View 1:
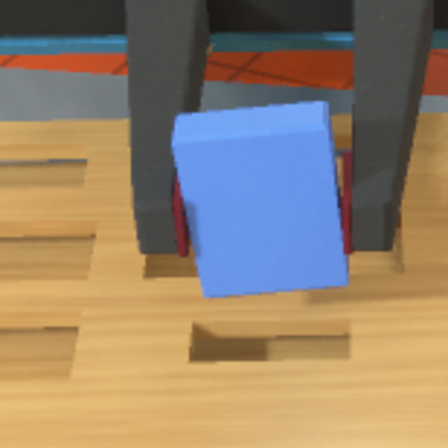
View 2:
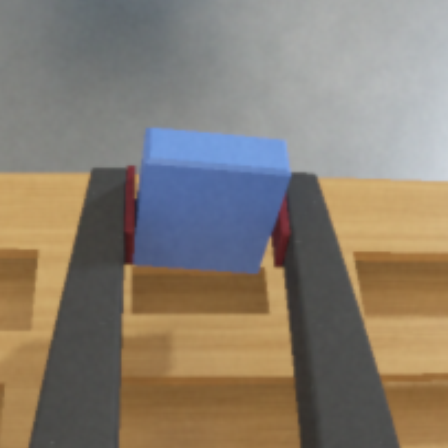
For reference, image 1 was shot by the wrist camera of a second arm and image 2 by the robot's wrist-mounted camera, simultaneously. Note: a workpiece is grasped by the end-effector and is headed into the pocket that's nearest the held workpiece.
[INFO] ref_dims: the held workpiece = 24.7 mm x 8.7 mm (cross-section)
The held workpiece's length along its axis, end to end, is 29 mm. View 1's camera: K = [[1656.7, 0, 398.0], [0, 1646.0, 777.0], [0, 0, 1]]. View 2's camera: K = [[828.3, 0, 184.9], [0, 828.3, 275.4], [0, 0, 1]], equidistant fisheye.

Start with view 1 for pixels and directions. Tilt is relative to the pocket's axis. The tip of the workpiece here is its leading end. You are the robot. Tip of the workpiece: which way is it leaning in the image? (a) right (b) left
a
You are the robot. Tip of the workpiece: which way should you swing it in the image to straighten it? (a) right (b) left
b
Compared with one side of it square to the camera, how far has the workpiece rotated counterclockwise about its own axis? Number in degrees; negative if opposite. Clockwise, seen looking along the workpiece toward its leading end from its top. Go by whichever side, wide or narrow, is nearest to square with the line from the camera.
-7
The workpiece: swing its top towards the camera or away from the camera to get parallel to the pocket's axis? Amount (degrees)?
0°
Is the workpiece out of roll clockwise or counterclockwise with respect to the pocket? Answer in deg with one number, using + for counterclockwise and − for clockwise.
-1
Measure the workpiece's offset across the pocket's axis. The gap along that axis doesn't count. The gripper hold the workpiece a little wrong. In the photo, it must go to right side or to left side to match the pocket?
Left side
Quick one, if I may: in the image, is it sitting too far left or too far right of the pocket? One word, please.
right
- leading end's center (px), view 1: (277, 280)
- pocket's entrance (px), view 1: (270, 340)
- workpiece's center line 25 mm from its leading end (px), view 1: (254, 144)
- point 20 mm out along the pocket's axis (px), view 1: (262, 238)
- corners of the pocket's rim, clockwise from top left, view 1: (192, 322), (350, 318), (351, 359), (188, 362)
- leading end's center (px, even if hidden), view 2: (193, 254)
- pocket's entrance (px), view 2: (199, 289)
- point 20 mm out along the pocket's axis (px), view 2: (206, 227)
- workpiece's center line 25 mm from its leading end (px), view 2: (214, 165)
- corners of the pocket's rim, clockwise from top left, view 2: (131, 265), (264, 266), (270, 314), (131, 314)
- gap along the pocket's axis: 1.2 cm
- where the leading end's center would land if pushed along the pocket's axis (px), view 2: (190, 289)
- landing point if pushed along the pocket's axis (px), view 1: (281, 340)
